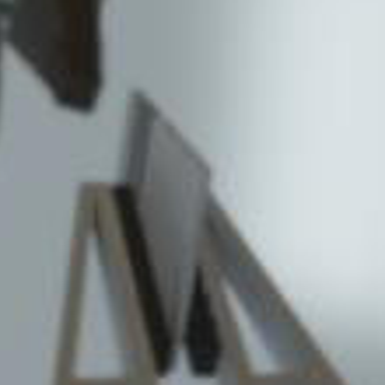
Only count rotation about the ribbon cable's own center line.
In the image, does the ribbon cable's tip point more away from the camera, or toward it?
Away

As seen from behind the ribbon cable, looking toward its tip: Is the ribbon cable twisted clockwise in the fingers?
Yes

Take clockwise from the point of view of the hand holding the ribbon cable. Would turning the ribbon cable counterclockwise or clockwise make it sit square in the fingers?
Counterclockwise

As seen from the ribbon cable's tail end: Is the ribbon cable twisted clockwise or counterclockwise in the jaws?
Clockwise
